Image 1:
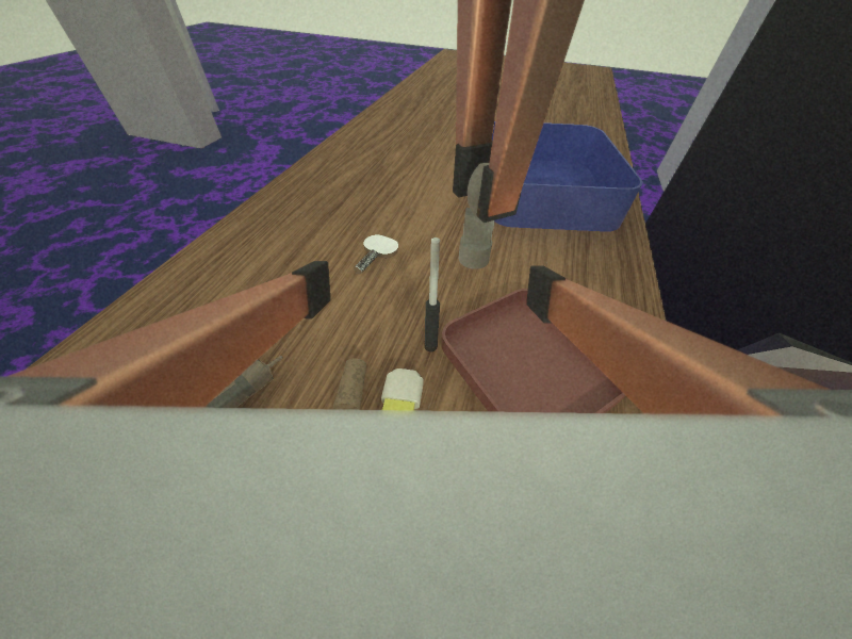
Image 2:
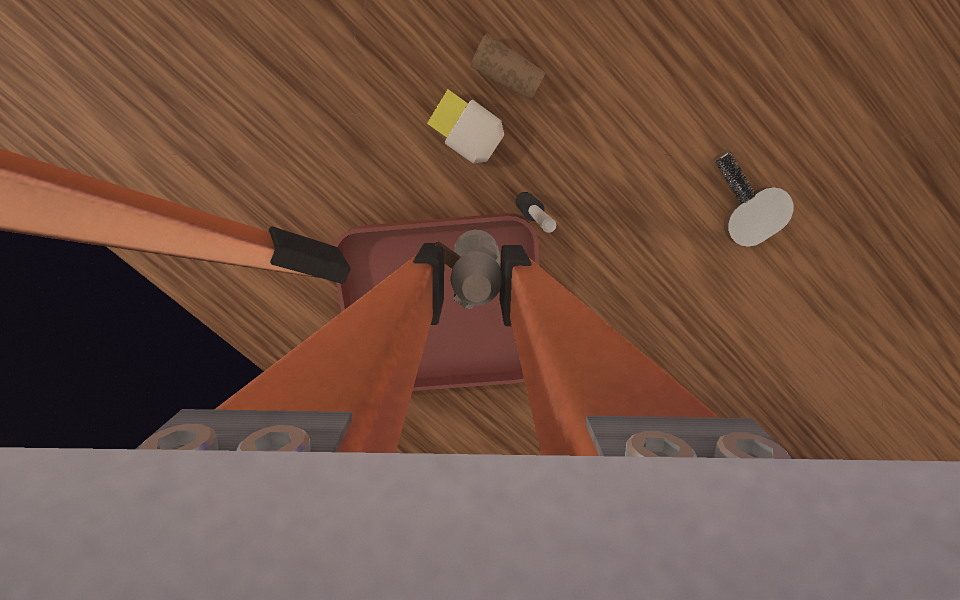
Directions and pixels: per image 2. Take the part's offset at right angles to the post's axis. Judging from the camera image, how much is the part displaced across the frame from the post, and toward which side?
28.1 mm toward the left

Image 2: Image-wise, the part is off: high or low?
Low
